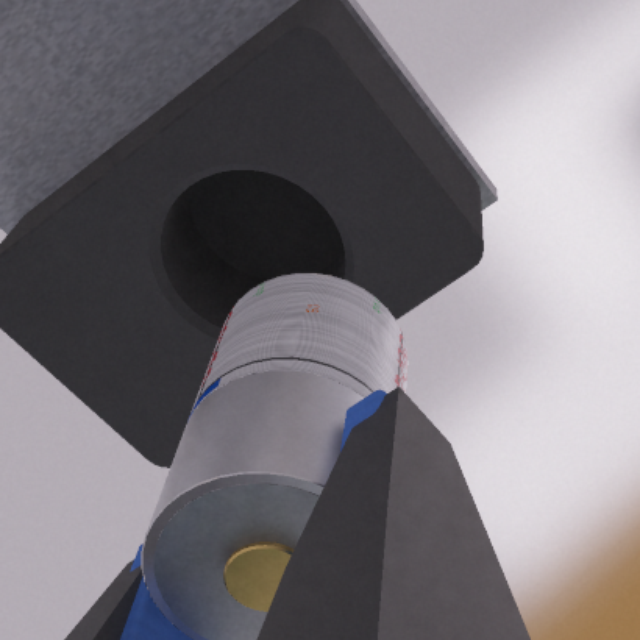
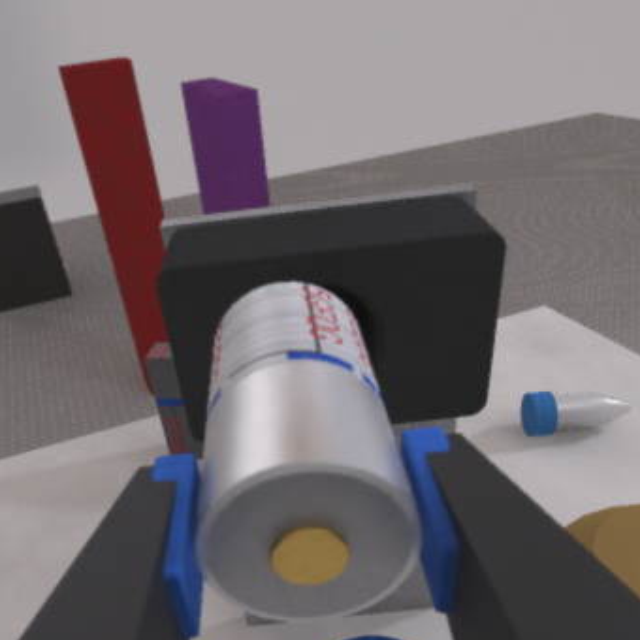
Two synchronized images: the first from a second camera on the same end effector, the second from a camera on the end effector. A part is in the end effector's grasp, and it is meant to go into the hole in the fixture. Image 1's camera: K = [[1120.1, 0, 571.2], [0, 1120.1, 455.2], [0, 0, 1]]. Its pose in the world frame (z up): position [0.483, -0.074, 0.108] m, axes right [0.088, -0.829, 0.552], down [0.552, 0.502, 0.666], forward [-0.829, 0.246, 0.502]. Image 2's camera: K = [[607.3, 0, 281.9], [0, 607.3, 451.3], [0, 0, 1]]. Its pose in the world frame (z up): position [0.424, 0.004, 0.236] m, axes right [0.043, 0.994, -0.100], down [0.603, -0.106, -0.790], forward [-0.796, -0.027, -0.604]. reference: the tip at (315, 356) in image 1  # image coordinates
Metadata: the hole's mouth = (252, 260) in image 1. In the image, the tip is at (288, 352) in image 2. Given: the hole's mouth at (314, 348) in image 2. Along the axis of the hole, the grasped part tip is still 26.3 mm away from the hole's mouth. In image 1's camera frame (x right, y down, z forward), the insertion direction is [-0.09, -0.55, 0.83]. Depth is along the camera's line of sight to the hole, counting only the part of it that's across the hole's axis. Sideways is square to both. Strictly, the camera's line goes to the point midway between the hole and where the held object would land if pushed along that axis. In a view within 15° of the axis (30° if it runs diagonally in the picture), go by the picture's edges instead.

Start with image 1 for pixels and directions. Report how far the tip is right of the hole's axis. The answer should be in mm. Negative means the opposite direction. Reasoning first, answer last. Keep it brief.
Tip at (315, 356), hole at (252, 260)
Gap along the axis ≈ 26.3 mm
Pushed straight in, it lands at (328, 293)
Its miss has a component of 81.7 px right
Scale that way ≈ 5.29 px/mm
Offset = 81.7 / 5.29 = 15.4 mm
=> +15.4
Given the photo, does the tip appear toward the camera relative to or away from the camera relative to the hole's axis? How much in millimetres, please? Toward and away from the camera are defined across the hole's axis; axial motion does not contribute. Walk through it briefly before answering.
Image 1: tip at (315, 356), hole at (252, 260)
Image 2: tip at (288, 352), hole at (314, 348)
Let g be the gap along the axis, d the offset away from image 1's camera, and s the offset to the right in image 1
s ≈ 15.4 mm
In image 1 it looks 12.0 mm out along the axis: 0.43 g + 0.9 d - 0.07 s = 12.0
In image 2 it looks -0.3 mm out along the axis: 0.47 g - 0.43 d - 0.77 s = -0.3
Solving: g = 26.4 mm, d = 1.9 mm
=> away, 1.9 mm
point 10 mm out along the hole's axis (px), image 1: (245, 282)
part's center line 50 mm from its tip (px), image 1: (279, 525)
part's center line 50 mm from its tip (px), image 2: (303, 501)
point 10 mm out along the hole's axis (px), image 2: (317, 366)
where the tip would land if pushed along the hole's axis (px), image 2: (282, 304)
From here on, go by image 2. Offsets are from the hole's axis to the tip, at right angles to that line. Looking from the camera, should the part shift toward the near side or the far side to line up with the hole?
Far side
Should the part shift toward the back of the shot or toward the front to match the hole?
Toward the back
